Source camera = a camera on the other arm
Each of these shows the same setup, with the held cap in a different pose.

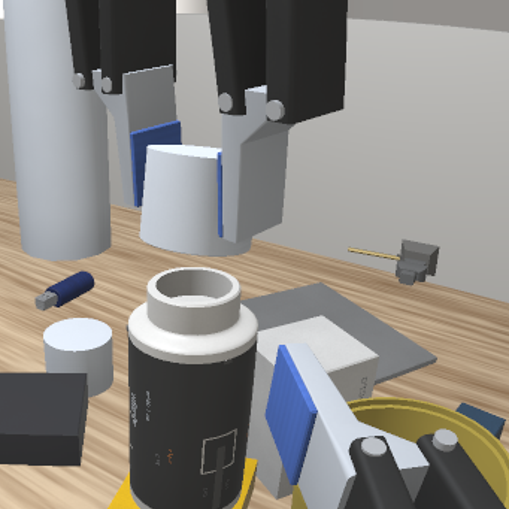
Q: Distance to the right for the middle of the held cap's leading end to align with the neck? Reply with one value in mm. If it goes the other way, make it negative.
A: -0.1
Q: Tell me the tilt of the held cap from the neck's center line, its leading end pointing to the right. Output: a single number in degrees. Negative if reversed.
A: -5
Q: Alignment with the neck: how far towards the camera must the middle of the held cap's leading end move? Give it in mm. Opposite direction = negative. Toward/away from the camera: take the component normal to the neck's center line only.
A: 0.1
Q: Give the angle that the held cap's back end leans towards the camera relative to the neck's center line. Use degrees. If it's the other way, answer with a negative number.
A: -8
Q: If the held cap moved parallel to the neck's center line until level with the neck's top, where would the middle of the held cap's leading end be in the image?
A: (194, 284)

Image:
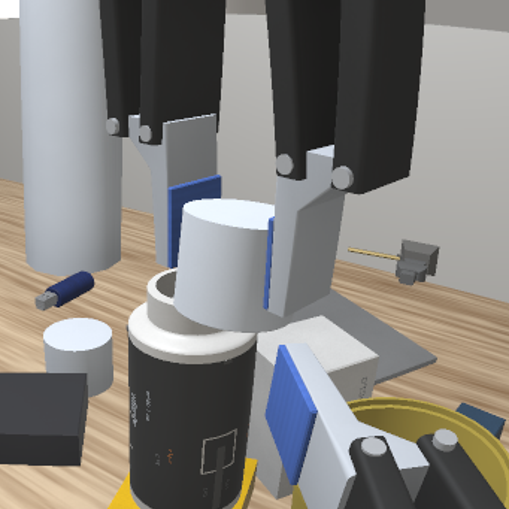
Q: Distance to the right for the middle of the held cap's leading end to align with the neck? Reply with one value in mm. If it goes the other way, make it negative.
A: -11.8
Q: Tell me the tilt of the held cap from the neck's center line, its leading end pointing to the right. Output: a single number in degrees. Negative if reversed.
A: -5
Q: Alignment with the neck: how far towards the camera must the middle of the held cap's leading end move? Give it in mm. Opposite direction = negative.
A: -20.8
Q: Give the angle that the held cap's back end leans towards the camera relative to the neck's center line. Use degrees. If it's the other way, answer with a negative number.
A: -6
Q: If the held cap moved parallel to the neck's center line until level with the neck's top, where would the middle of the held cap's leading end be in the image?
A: (232, 316)

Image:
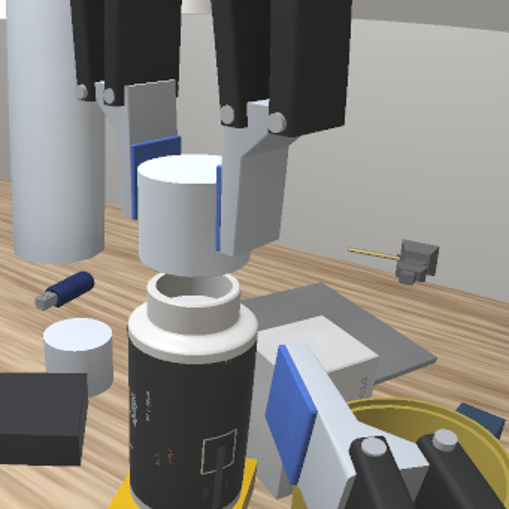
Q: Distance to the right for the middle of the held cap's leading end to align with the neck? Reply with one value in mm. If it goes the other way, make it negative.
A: 0.0
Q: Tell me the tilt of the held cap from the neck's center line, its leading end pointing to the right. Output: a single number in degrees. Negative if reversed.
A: 0
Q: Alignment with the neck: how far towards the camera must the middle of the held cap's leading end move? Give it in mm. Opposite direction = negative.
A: 0.0
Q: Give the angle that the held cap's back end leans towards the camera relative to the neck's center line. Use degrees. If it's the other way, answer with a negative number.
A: 0
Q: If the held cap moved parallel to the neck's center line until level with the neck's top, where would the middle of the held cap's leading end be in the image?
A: (194, 284)

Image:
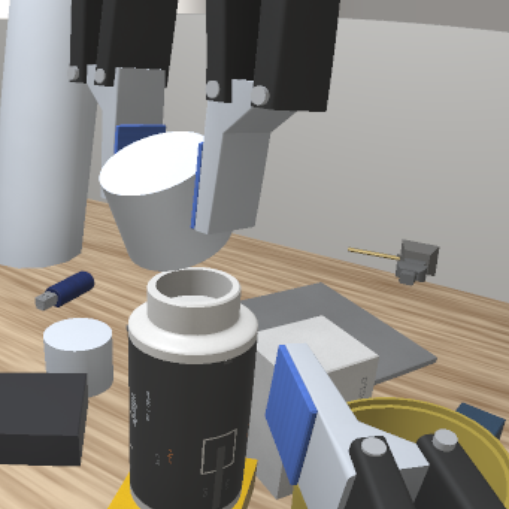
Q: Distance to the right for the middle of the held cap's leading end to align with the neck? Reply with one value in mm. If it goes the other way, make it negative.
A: 4.6
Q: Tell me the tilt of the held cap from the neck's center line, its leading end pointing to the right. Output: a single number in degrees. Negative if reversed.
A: 15
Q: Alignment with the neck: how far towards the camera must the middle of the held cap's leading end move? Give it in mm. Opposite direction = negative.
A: 4.7
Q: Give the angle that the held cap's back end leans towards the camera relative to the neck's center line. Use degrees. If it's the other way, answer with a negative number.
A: 16
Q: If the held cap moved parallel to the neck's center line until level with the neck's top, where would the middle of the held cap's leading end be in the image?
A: (179, 278)

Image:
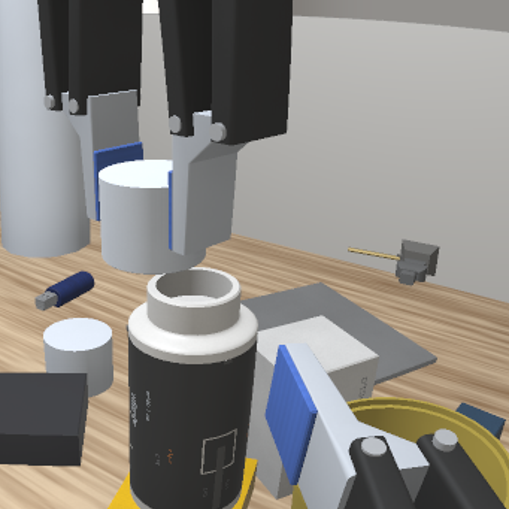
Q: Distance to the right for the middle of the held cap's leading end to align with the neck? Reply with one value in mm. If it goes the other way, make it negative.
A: 12.9
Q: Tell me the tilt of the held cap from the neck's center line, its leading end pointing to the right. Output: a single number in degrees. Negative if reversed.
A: 0
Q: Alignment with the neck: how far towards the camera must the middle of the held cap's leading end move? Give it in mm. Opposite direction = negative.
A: 12.7
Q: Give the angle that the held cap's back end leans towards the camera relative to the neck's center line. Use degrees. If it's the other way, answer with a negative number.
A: 0
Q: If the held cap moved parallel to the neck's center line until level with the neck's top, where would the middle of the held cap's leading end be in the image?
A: (153, 268)
